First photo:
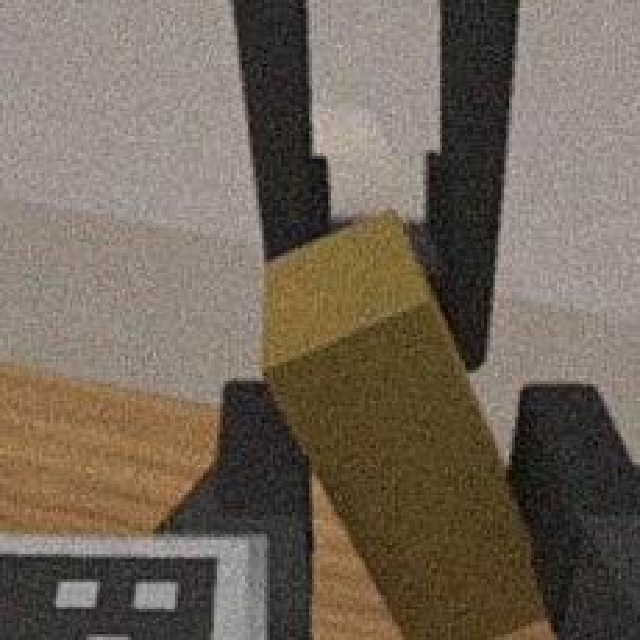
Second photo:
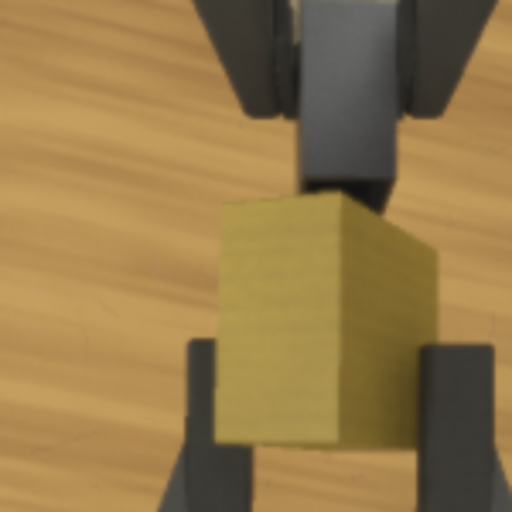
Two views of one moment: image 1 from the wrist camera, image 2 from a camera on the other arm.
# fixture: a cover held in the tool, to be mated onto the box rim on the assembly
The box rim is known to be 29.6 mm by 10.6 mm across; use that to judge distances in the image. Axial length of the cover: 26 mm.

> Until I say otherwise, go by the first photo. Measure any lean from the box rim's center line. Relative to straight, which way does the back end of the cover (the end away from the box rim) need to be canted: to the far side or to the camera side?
Camera side
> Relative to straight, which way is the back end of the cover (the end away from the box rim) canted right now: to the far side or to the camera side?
Far side
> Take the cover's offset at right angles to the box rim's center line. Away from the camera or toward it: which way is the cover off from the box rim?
toward
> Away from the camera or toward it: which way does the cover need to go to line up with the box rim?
away
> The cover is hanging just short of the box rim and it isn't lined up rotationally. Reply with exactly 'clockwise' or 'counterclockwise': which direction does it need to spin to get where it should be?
clockwise
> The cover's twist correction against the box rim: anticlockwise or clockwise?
The twist correction is clockwise.
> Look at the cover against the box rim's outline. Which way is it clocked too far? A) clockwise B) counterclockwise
B
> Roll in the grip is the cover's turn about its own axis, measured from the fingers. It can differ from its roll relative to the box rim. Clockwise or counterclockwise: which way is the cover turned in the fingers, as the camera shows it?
counterclockwise
